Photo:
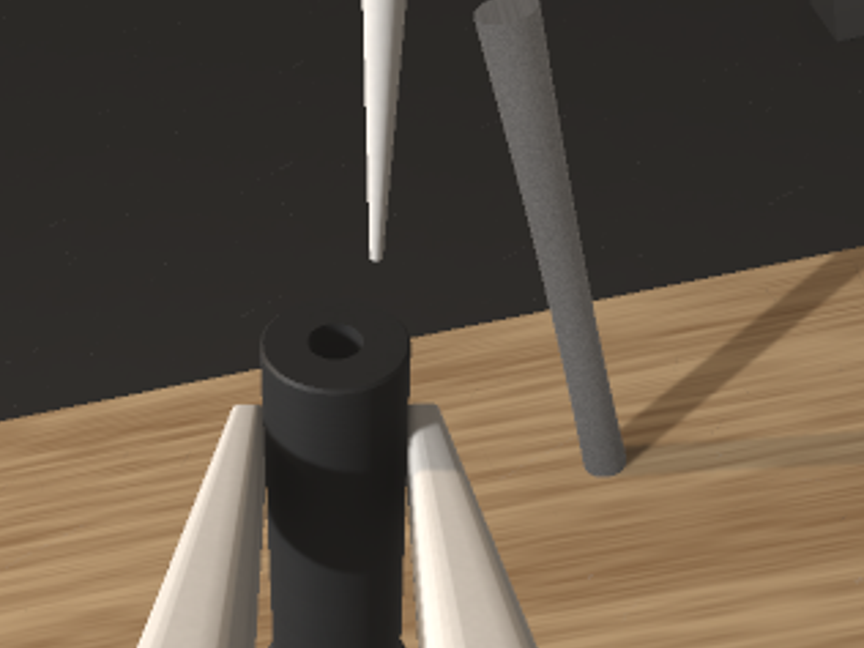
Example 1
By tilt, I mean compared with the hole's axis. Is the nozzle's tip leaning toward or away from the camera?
It's leaning away from the camera.
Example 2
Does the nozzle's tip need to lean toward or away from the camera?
It needs to lean toward the camera.
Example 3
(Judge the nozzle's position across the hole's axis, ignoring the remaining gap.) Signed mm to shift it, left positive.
4.1 mm
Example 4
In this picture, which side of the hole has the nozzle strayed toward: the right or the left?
It has strayed toward the right.
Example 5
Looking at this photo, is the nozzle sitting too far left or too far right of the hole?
It's sitting too far right.
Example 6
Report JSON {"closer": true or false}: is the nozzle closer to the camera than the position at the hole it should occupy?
{"closer": true}
